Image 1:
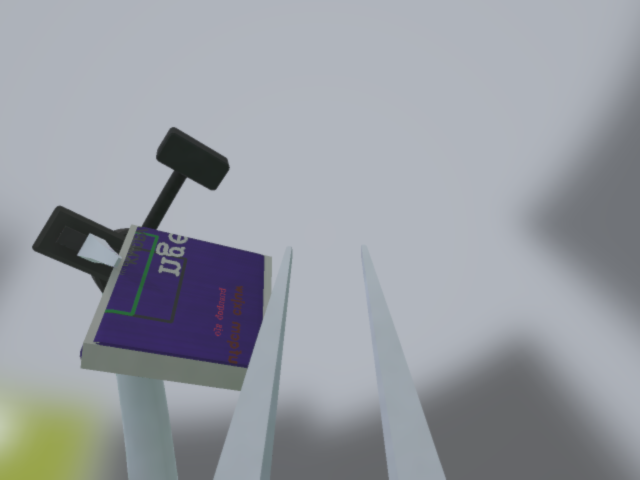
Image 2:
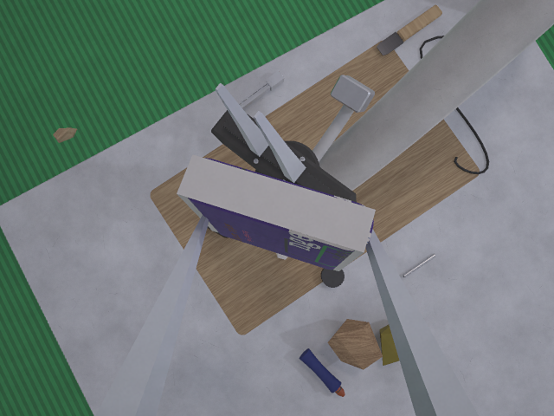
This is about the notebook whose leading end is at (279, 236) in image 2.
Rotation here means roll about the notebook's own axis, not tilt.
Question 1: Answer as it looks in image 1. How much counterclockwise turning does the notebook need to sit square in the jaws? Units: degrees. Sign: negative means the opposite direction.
-19
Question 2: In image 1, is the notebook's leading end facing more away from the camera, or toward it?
toward
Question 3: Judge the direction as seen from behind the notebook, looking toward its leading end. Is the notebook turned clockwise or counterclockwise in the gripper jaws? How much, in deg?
19 deg clockwise
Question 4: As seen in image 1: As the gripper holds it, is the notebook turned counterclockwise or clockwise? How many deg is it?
19 deg counterclockwise
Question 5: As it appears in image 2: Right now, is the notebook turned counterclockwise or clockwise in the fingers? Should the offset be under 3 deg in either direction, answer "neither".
clockwise
